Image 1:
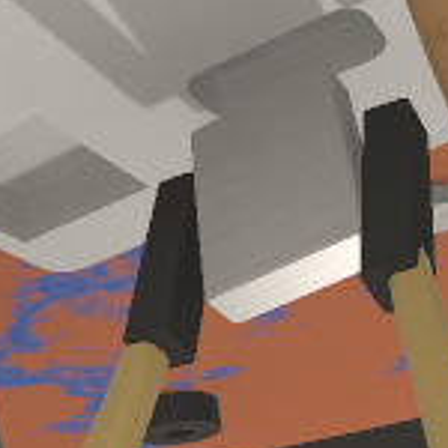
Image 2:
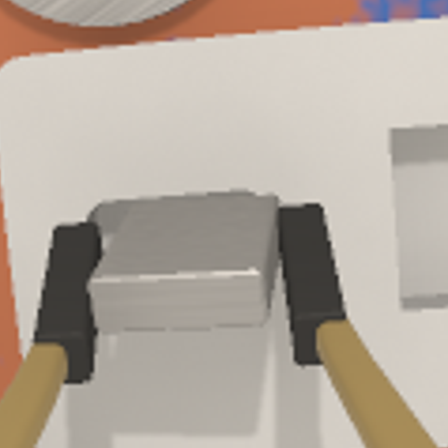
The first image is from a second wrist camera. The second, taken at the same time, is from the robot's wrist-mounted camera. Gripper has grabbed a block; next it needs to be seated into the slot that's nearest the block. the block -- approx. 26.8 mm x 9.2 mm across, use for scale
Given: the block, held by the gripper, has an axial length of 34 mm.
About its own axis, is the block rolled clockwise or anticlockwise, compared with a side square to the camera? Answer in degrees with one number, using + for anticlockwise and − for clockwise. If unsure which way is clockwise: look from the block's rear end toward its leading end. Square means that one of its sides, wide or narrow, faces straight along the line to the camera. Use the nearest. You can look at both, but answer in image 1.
24

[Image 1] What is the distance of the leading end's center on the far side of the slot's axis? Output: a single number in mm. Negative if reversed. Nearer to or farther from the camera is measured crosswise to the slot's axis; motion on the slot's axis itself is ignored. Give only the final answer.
5.4

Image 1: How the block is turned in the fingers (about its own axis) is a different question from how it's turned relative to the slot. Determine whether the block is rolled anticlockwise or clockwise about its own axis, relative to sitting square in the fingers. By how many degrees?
Anticlockwise, 1°

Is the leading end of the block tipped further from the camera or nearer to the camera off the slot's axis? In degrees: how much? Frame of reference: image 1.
Further, 12°

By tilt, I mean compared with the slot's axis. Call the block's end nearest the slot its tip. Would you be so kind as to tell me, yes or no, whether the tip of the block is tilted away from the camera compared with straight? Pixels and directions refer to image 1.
Yes

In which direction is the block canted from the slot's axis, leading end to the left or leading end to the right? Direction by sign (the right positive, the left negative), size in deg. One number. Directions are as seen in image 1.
0

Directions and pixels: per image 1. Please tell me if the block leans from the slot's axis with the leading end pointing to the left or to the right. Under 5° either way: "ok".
ok

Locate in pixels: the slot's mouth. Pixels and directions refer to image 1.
[286, 66]

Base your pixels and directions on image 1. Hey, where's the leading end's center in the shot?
[268, 112]

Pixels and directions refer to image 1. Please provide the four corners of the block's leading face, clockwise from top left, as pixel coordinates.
[191, 132], [324, 63], [347, 93], [217, 158]

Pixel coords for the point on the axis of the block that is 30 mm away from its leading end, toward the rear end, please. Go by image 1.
[292, 256]

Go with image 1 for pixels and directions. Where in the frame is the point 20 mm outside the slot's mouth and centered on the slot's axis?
[306, 169]

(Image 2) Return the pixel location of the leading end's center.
[206, 222]

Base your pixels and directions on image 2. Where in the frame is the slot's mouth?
[177, 238]

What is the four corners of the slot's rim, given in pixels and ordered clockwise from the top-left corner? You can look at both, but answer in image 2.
[83, 203], [266, 188], [273, 273], [92, 286]

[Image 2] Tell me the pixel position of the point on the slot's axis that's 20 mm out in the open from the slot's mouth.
[165, 260]

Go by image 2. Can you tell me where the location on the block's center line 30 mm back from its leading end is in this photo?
[180, 291]

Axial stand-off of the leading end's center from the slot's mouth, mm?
4.9 mm

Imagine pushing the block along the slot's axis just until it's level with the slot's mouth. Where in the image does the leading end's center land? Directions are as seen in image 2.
[209, 217]

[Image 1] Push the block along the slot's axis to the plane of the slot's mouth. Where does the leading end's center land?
[264, 89]

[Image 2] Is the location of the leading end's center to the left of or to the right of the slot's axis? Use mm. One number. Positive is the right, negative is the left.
5.6

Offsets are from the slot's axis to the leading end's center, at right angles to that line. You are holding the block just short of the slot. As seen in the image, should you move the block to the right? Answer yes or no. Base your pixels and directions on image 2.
No
